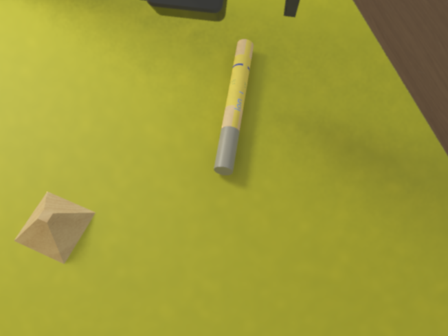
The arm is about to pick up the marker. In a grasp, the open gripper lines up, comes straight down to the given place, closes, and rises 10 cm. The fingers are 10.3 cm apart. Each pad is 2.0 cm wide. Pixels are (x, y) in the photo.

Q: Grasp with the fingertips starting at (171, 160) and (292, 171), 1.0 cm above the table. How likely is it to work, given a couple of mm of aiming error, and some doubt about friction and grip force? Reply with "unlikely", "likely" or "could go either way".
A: could go either way
